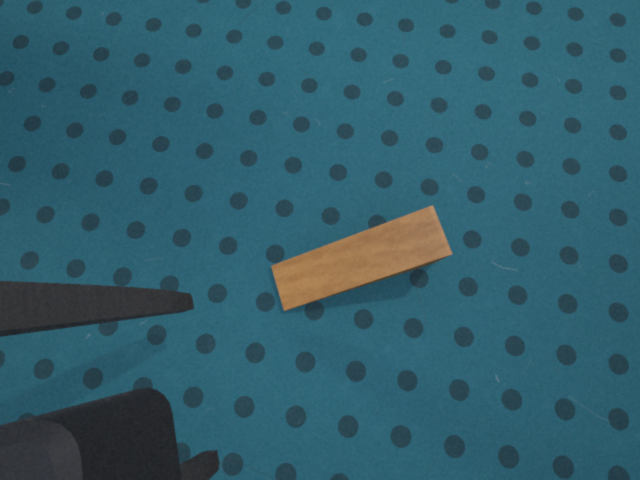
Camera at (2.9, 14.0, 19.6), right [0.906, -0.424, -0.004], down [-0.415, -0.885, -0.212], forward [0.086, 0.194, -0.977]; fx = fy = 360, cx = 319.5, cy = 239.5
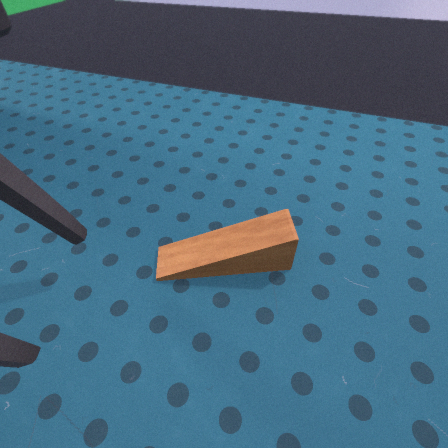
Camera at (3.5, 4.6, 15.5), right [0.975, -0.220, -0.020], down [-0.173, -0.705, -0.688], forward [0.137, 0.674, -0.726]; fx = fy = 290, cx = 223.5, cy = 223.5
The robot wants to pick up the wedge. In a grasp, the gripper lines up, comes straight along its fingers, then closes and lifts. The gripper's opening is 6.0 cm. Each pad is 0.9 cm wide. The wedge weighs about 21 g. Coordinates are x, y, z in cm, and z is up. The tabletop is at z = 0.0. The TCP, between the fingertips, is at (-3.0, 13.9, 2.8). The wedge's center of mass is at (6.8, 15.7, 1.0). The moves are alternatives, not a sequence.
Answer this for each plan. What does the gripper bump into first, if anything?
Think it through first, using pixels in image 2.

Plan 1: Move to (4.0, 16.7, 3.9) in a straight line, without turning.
Path of the gripper's tip: (61, 288) to (189, 212)
Height above the table: 2.8 cm to 3.9 cm
Nothing is in the way.
Answer: Nothing

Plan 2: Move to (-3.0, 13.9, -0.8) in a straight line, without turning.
Path of the gripper's tip: (61, 288) to (87, 320)
Height above the table: 2.8 cm to -0.8 cm
After 2.7 cm, a finger hits the table at (53, 381).
Answer: The table

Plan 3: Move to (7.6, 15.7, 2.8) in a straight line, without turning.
Path of the gripper's tip: (61, 288) to (253, 226)
Height above the table: 2.8 cm to 2.8 cm
Nothing is in the way.
Answer: Nothing
